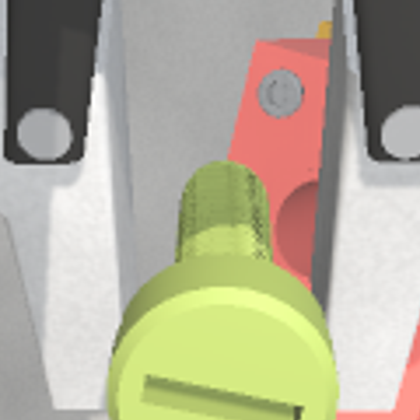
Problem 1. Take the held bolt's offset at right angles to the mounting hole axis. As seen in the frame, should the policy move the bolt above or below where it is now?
Below
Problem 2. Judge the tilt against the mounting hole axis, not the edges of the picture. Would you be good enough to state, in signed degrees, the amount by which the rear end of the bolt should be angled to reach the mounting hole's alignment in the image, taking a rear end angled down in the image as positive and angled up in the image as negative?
-18°
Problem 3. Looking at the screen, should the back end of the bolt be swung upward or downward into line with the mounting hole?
upward
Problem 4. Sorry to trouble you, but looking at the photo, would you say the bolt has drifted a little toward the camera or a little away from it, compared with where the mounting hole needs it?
away
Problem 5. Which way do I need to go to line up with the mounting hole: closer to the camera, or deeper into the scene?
Closer to the camera.
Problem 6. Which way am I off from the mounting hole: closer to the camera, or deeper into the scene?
Deeper into the scene.
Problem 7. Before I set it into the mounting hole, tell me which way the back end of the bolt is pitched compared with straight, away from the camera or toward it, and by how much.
Toward the camera by 12°
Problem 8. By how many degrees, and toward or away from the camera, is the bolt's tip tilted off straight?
12 degrees, away from the camera.
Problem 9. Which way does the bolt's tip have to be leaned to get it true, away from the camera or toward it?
Toward
